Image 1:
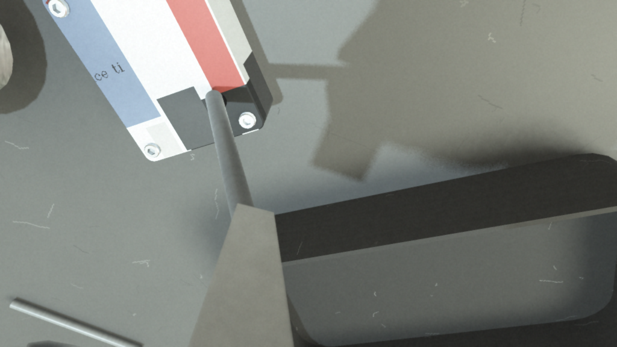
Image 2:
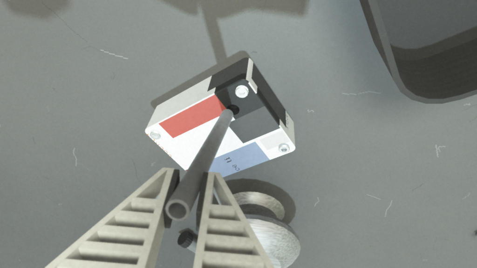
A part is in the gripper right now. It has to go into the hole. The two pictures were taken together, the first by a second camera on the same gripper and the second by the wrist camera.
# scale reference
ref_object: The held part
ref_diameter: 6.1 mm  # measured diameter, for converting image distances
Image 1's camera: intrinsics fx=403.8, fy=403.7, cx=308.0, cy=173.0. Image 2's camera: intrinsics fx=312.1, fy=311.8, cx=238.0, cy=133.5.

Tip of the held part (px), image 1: [213, 97]
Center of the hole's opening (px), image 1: [218, 101]
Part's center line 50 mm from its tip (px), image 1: [234, 179]
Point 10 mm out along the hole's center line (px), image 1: [210, 112]
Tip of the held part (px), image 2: [227, 114]
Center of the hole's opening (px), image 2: [232, 109]
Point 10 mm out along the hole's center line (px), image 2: [230, 122]
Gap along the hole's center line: 3.2 mm
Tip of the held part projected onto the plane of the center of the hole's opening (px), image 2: [228, 111]
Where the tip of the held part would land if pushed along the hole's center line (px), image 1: [216, 94]

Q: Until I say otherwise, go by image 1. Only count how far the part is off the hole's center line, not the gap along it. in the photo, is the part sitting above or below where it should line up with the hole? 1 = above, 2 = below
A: 1

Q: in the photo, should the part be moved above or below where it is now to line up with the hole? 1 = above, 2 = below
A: 2

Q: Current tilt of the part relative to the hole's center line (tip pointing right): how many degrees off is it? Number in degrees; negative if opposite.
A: -22.1

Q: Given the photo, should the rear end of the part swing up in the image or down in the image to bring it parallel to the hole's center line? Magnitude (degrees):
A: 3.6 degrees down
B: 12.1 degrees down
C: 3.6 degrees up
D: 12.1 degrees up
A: C
